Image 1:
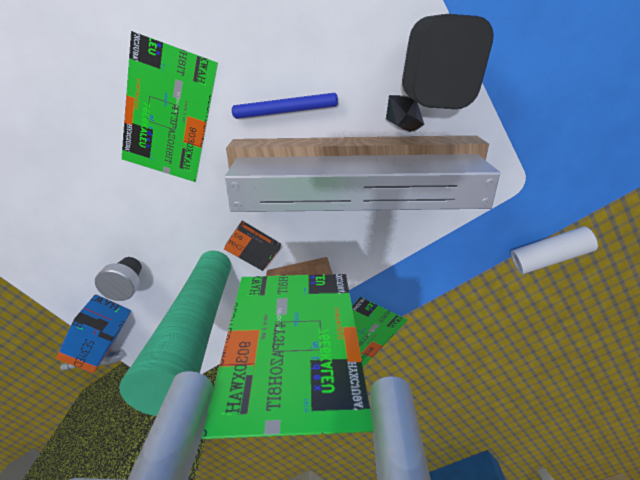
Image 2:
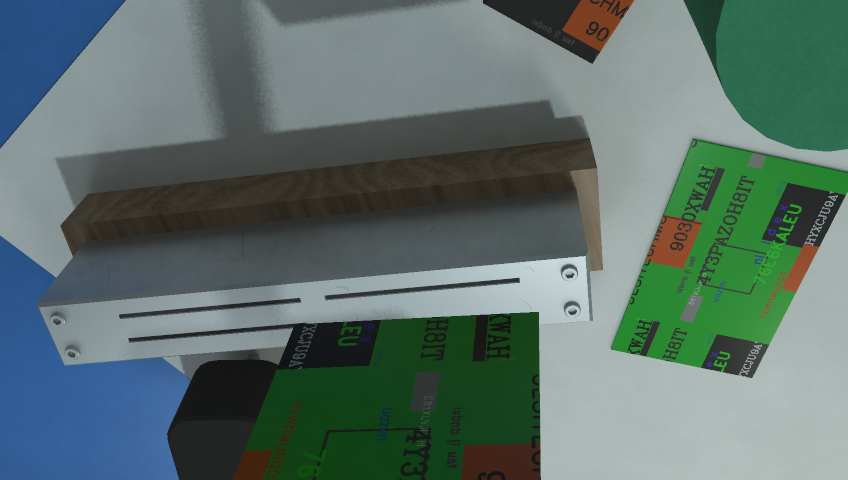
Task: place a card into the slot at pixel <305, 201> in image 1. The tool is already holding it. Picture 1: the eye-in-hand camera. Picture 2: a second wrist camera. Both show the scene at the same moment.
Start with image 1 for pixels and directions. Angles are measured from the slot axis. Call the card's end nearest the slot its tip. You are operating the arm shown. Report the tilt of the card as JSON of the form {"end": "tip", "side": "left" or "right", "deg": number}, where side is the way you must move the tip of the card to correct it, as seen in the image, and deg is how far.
{"end": "tip", "side": "right", "deg": 2.5}

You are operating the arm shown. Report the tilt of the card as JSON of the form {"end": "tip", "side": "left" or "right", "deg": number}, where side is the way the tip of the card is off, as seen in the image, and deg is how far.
{"end": "tip", "side": "left", "deg": 2.5}

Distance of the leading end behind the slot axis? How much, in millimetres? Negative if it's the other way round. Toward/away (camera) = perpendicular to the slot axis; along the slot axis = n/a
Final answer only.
+22.1

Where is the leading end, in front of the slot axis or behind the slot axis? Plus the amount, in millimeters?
22.1 mm behind

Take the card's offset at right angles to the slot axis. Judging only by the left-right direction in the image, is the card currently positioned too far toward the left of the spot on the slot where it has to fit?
Yes

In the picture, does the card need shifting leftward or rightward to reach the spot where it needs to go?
It needs shifting rightward.

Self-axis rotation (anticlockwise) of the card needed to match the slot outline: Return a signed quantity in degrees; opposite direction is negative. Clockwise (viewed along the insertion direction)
+0.7
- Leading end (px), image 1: [294, 275]
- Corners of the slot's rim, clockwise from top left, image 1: [261, 201], [349, 200], [349, 202], [262, 203]
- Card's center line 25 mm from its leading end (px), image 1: [293, 307]
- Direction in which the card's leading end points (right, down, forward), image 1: [-0.04, -0.50, 0.87]
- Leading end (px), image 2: [414, 319]
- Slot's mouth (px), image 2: [420, 289]
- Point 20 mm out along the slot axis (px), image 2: [415, 332]
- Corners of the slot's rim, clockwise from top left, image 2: [328, 295], [514, 278], [515, 282], [329, 299]
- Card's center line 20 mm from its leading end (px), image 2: [402, 378]
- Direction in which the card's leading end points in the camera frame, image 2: [0.11, -0.51, 0.85]
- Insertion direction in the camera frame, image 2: [0.06, -0.50, 0.86]
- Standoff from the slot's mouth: 45.2 mm
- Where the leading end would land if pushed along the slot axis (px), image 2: [427, 219]
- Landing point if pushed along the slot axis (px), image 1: [298, 233]
